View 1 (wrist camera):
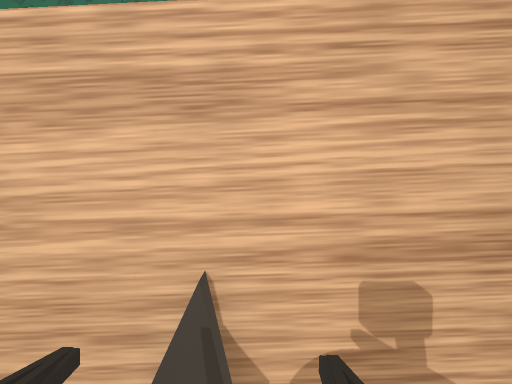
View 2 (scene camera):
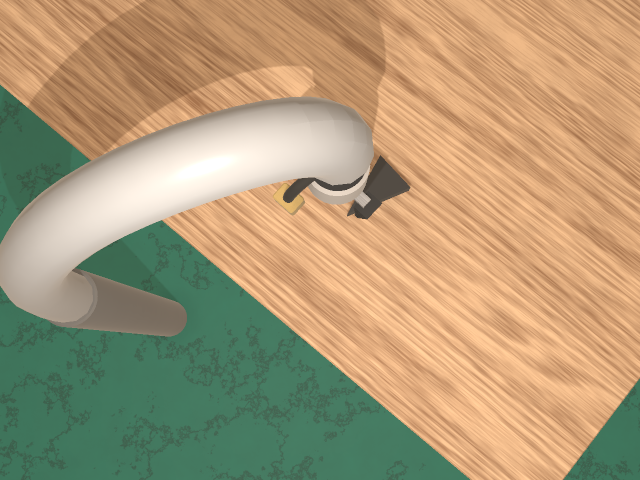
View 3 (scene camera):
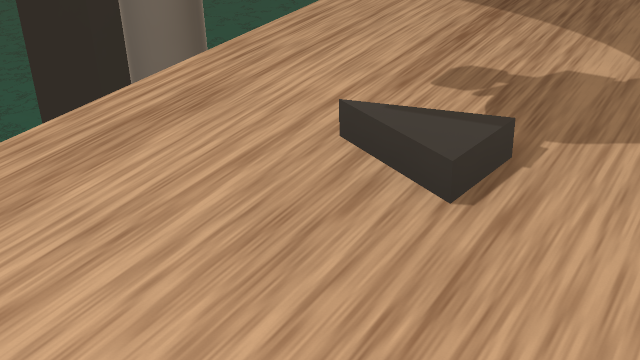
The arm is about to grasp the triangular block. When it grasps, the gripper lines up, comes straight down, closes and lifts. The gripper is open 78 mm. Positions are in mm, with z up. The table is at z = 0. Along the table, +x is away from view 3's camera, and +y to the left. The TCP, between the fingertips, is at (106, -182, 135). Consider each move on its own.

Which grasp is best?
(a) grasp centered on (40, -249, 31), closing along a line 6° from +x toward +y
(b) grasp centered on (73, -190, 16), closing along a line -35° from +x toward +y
(b)

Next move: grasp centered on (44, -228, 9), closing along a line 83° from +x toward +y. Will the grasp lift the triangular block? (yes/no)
no

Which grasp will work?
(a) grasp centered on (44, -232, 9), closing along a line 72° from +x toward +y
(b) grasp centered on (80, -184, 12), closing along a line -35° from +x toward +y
(b)

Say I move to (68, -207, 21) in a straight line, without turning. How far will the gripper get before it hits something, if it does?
All the way

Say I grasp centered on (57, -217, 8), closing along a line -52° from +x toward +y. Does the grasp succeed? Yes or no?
Yes

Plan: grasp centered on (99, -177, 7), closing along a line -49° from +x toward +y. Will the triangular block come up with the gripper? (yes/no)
no

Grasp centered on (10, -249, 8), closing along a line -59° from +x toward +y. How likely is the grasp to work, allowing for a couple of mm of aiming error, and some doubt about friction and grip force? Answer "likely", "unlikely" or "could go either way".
could go either way
